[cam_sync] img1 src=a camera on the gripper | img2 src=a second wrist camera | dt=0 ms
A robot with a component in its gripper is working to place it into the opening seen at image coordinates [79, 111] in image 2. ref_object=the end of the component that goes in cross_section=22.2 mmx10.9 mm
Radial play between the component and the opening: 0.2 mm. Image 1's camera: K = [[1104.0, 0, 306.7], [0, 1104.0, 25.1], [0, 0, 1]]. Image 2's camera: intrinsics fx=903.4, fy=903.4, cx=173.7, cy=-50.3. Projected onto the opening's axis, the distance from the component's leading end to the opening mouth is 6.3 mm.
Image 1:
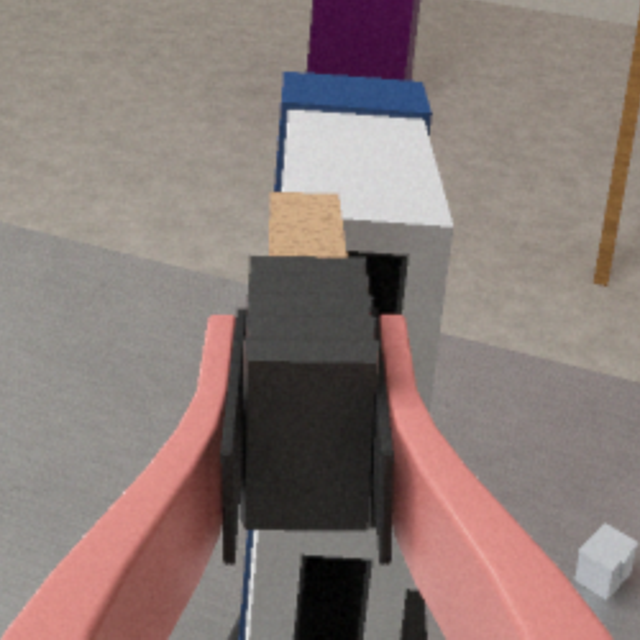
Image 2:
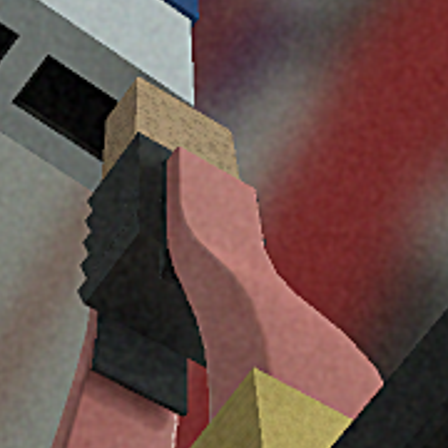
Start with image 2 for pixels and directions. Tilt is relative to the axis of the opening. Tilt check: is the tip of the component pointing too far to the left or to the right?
left
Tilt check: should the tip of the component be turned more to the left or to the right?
right
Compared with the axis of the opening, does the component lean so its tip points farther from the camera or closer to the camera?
Closer
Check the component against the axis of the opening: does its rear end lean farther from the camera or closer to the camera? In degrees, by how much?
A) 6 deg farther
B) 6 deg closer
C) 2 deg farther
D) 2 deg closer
C
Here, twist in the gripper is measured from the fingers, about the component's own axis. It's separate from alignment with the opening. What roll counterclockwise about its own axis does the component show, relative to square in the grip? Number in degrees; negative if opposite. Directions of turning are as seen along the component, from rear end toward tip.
-2
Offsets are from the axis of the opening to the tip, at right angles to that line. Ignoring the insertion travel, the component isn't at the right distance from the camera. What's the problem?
It's too close to the camera.
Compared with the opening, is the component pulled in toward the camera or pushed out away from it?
Pulled in
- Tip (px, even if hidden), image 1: (302, 254)
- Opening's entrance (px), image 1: (363, 316)
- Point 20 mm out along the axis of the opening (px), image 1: (369, 385)
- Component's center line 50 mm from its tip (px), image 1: (308, 439)
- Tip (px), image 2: (169, 122)
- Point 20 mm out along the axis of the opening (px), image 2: (68, 161)
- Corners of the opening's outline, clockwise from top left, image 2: (49, 60), (140, 121), (108, 161), (17, 101)
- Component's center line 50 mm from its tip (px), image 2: (177, 295)
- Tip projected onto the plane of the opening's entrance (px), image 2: (169, 108)
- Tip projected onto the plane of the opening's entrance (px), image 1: (302, 236)
